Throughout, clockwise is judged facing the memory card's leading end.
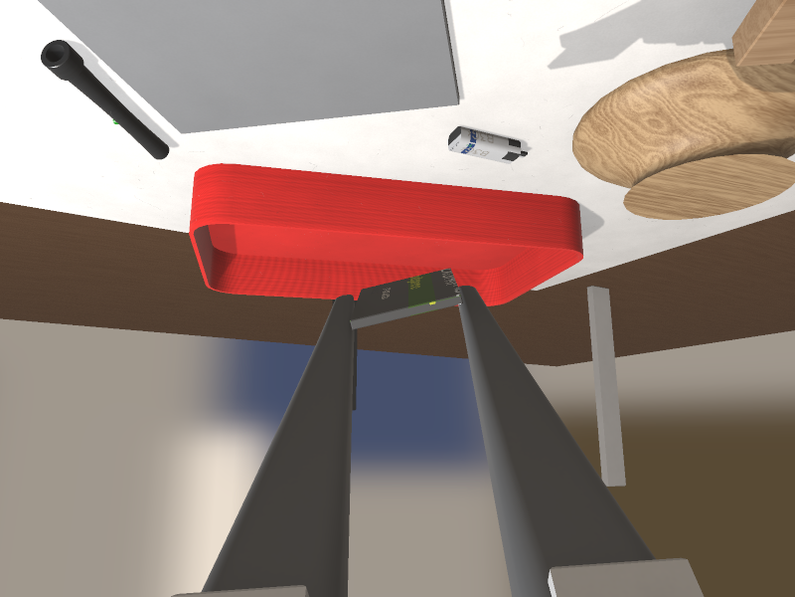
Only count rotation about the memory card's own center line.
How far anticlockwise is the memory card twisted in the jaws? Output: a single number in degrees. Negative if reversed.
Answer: -9.4
